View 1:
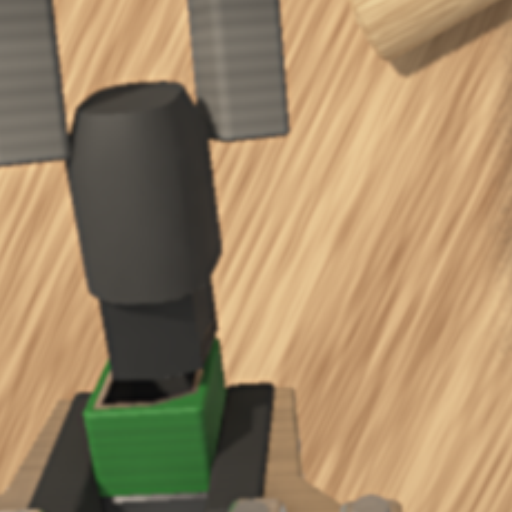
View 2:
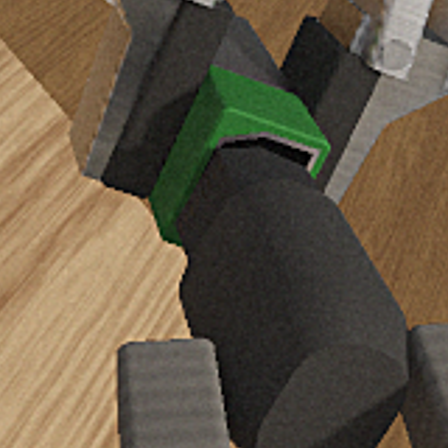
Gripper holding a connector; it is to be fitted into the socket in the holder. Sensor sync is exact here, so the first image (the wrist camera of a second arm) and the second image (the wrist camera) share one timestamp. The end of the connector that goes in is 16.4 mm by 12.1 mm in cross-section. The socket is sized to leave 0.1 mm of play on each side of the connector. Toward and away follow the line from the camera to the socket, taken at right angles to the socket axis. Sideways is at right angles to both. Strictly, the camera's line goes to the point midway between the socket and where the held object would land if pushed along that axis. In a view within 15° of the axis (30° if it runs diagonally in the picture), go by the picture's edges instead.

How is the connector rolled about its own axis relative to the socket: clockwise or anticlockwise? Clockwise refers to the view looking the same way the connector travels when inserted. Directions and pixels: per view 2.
clockwise

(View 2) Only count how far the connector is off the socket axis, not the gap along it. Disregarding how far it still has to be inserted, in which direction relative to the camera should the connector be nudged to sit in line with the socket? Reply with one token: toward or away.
away

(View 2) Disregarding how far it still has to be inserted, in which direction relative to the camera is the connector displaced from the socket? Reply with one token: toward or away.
toward

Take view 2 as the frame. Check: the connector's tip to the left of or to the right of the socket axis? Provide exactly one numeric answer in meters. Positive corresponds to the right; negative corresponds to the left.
-0.0017

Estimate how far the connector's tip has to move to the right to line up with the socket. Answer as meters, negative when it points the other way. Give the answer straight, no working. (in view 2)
+0.0017

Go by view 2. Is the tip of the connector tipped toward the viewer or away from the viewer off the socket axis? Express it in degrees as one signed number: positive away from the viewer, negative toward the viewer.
0
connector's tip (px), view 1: (169, 350)
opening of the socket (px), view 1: (155, 372)
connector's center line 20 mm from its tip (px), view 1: (150, 220)
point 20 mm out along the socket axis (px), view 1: (135, 244)
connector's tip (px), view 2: (235, 201)
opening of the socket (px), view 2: (246, 193)
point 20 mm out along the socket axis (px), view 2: (291, 288)
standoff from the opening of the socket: 0.0034 m
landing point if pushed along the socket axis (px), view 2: (229, 187)
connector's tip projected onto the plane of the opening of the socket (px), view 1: (173, 371)

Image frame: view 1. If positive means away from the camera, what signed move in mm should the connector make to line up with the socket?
+0.6 mm

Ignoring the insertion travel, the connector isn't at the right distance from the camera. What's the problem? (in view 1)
It's too close to the camera.

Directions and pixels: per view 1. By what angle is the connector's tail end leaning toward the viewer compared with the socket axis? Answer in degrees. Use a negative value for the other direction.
0
